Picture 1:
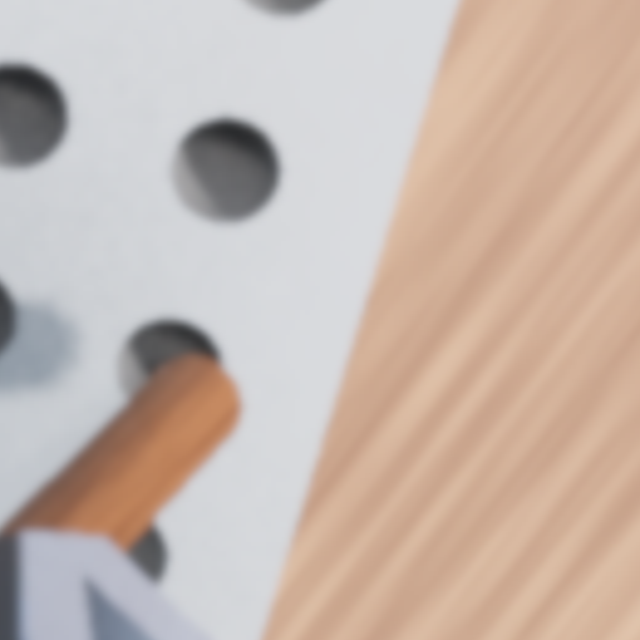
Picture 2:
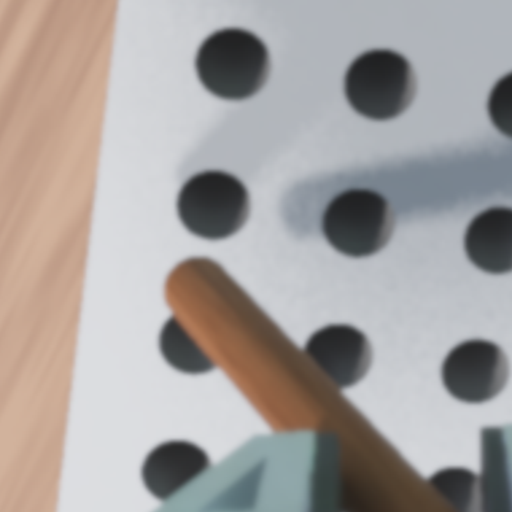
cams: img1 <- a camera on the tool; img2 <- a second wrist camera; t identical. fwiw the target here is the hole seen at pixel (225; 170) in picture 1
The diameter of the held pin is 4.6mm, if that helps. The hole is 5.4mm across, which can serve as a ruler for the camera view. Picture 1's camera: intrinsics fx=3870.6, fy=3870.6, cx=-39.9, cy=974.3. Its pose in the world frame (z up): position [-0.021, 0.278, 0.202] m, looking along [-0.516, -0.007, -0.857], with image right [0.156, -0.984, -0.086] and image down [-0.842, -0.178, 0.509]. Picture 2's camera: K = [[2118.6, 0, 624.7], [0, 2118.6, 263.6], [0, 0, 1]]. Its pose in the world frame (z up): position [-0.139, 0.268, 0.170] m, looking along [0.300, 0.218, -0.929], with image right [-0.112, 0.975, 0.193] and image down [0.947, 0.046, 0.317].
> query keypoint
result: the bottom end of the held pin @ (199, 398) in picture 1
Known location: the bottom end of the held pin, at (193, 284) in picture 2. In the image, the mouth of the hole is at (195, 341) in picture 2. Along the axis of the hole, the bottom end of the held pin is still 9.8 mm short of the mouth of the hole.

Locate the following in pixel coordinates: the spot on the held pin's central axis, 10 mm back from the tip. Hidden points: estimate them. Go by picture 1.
(131, 469)
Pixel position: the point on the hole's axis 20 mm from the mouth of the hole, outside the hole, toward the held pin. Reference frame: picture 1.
(213, 322)
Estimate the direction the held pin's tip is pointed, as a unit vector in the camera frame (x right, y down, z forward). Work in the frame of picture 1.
[0.36, -0.44, 0.82]
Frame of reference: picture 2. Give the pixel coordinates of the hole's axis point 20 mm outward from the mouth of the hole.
(196, 449)
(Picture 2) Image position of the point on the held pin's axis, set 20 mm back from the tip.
(289, 391)
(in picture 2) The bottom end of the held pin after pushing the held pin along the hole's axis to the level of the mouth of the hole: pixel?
(192, 240)
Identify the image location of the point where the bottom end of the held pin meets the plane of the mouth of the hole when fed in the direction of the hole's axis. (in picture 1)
(206, 322)
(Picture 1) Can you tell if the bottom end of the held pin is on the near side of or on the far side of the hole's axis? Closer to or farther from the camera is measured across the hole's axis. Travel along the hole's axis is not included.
far side
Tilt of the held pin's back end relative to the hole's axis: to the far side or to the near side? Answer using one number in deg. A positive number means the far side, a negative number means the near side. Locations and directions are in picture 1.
-2
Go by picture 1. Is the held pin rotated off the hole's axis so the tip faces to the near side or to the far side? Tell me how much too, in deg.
2 degrees to the far side
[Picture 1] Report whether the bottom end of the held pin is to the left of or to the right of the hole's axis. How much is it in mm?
0.3 mm left
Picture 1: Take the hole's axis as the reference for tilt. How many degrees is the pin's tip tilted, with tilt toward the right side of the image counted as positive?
16°
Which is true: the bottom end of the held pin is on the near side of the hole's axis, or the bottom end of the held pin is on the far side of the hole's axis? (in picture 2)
near side
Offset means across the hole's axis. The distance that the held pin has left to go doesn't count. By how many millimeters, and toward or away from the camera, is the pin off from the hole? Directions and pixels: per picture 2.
7.8 mm toward the camera.
